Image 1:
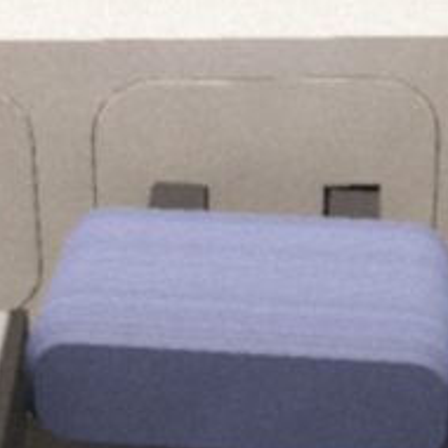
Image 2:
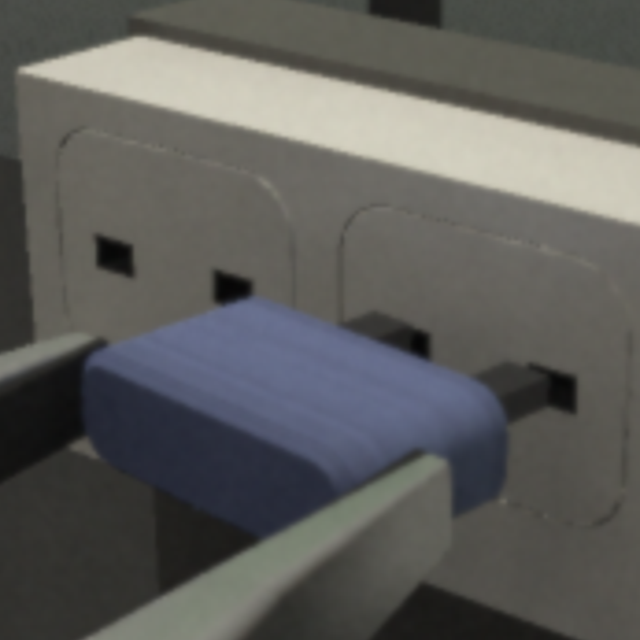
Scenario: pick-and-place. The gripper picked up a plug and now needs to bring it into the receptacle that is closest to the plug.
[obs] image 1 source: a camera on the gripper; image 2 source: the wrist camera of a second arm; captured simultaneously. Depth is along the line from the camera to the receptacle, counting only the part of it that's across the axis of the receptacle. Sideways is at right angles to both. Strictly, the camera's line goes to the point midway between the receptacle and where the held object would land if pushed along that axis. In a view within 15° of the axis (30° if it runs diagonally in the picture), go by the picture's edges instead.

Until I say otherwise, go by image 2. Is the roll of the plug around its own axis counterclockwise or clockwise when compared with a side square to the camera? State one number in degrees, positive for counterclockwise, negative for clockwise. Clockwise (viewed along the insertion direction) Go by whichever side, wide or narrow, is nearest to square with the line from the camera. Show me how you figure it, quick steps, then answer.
Across its leading end, its midline runs from (461, 371) to (461, 340)
Square to the camera, that would run from (467, 371) to (455, 340)
So it's rolled about 33° clockwise
Final answer: -33

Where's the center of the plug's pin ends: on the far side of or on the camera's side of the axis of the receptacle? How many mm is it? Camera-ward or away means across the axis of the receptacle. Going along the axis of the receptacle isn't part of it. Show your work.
Image 2: leading end at (461, 356), receptacle at (477, 366)
Image 1: leading end at (266, 199), receptacle at (265, 202)
Let g be the gap along the axis, d the offset away from image 2's camera, and s the offset downward in image 2
s ≈ -2.0 mm
In image 2 it looks 1.2 mm out along the axis: 0.67 g + 0.74 d = 1.2
In image 1 it looks 0.2 mm across the axis (right is positive): -0.84 d + 0.54 s = 0.2
Solving: g = 3.5 mm, d = -1.5 mm
Final answer: camera's side, 1.5 mm

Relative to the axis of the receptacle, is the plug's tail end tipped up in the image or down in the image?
up

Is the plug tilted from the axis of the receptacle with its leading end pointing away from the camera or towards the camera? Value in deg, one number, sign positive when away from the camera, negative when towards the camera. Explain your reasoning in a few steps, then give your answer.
Leading end at (461, 356)
30 mm back along its center line: (278, 431)
If it were straight, that would be at (297, 439)
The difference has a component of 14.3 px away from the camera
At about 6.16 px/mm, that's 14.3 / 6.16 = 2.3 mm
Its tail end leans asin(2.3 / 30) = 4° that way, so its leading end points towards the camera
Final answer: -4

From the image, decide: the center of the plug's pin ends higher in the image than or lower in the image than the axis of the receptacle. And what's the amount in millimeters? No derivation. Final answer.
higher, 2.0 mm

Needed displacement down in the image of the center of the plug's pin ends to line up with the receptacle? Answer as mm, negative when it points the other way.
2.0
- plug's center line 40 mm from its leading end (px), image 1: (239, 397)
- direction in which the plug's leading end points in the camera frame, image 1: [0.10, -0.35, 0.93]
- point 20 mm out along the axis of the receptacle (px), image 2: (374, 419)
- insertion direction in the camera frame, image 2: [0.59, -0.32, 0.74]
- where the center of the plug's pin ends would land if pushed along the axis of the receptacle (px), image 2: (478, 347)
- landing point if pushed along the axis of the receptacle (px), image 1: (266, 185)
